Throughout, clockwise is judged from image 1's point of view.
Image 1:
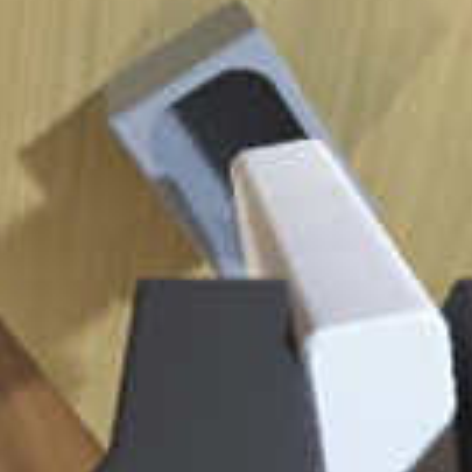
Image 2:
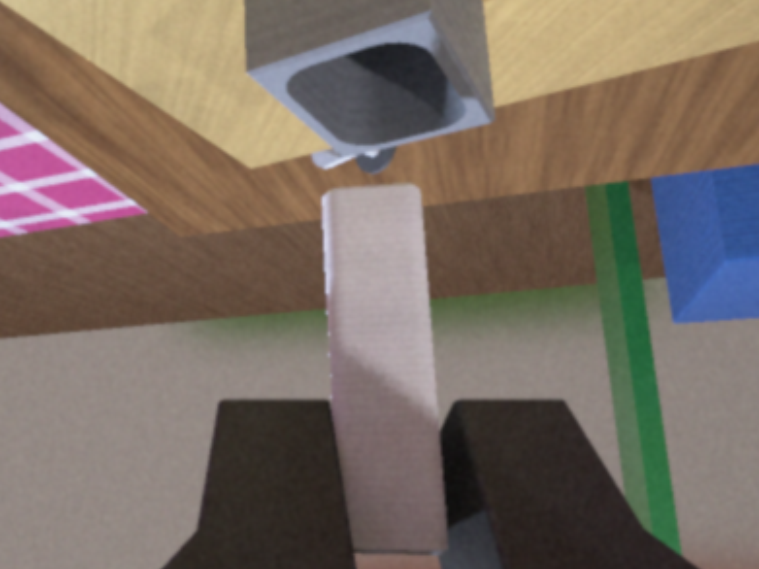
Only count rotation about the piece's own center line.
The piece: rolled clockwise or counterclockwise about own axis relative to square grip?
counterclockwise
